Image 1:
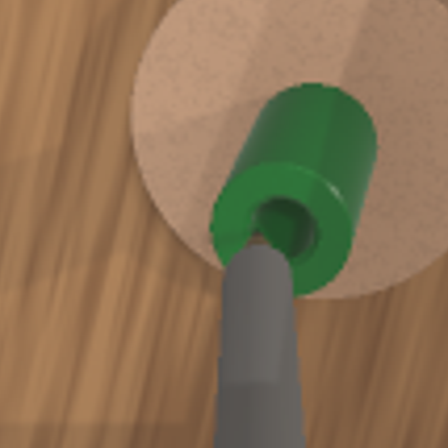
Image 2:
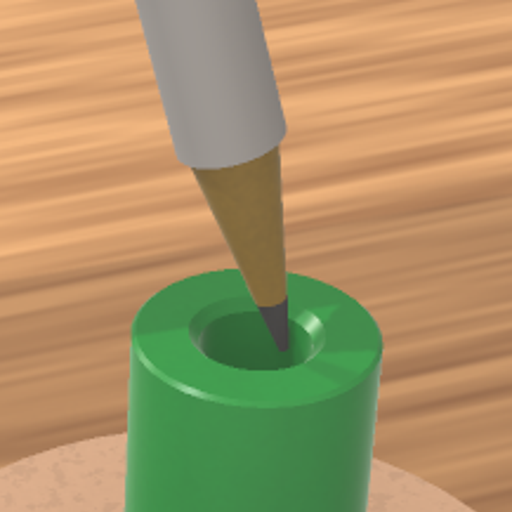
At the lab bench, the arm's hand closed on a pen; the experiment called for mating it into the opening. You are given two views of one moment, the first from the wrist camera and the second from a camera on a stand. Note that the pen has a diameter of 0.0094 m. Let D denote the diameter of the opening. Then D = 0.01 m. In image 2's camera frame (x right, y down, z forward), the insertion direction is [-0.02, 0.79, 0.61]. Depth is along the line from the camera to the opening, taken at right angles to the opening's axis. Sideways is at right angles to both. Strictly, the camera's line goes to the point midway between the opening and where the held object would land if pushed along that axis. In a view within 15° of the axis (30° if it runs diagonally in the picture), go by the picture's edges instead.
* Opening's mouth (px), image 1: (280, 232)
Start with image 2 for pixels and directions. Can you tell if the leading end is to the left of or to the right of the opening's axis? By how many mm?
Right, 2.4 mm
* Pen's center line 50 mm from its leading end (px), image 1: (258, 366)
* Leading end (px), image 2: (283, 348)
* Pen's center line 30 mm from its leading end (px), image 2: (204, 36)
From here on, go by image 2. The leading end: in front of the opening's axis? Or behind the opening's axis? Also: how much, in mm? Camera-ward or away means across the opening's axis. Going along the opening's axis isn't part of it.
In front, 2.7 mm
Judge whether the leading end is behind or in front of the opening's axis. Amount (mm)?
In front, 2.7 mm
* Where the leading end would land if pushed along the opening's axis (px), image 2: (283, 351)
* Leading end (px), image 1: (256, 232)
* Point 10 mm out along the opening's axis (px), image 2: (263, 234)
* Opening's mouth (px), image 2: (256, 332)
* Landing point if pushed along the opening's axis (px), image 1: (257, 231)
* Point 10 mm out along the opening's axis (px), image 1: (267, 266)
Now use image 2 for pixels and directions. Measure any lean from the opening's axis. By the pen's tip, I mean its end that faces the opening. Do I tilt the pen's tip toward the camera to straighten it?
No.
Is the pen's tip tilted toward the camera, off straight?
Yes.
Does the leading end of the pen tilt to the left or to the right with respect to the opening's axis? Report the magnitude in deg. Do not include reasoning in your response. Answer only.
Right, 16 deg
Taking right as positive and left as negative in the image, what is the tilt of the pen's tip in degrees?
16°
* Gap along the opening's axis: 0.3 mm
